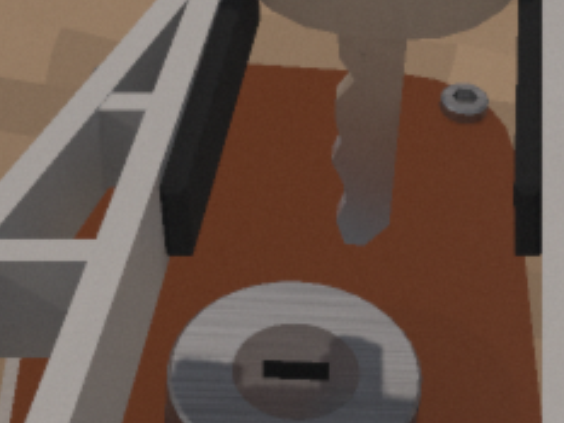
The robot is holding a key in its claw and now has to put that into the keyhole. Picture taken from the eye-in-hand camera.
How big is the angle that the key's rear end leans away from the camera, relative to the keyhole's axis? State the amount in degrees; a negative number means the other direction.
-1
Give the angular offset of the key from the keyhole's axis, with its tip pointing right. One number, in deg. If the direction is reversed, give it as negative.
2
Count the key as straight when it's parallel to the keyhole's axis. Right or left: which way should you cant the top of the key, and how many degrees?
Right, 2 degrees
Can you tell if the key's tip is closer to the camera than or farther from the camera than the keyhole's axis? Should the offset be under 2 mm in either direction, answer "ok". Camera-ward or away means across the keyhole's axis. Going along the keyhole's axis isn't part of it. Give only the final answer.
farther
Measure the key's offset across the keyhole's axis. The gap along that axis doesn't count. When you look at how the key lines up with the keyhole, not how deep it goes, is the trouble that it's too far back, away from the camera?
Yes
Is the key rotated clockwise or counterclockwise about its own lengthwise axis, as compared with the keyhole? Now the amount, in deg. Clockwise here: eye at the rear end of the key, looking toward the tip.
clockwise, 4 degrees
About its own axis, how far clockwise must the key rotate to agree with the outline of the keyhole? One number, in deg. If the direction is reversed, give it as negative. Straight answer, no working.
-4
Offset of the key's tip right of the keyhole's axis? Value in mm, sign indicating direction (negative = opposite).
4.0
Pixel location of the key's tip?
(355, 236)
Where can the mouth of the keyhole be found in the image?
(296, 370)
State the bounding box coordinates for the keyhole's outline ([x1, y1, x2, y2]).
[262, 360, 329, 381]
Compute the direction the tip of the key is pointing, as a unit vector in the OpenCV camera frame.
[-0.12, 0.77, 0.63]
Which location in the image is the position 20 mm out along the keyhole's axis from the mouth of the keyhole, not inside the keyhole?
(312, 219)
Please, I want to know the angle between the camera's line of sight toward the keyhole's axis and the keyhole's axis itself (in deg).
42 degrees
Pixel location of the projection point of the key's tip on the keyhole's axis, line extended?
(305, 286)
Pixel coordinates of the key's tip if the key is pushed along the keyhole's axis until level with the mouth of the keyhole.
(344, 320)
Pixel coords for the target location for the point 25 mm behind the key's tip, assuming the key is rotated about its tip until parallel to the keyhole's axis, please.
(382, 31)
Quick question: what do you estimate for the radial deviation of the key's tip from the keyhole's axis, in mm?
8.2 mm
